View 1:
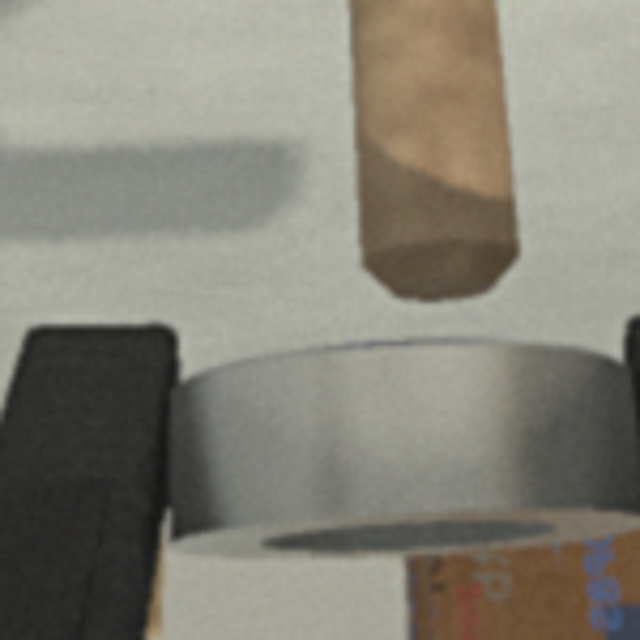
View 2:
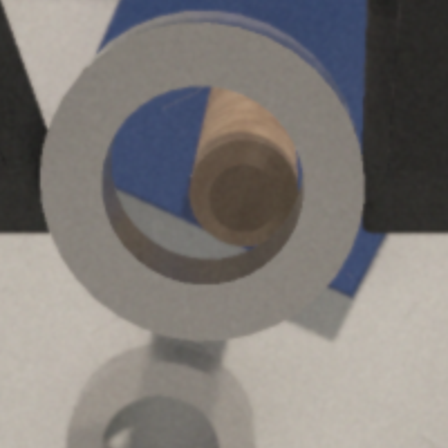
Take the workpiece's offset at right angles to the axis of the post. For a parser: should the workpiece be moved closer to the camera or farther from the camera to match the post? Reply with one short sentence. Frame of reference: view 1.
It should be moved farther from the camera.

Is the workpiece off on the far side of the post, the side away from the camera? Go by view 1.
No

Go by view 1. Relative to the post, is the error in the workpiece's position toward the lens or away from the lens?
Toward the lens

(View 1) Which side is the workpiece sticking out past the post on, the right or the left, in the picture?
left

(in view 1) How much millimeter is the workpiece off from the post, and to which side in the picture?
3.0 mm to the left

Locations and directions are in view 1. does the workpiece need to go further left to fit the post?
no
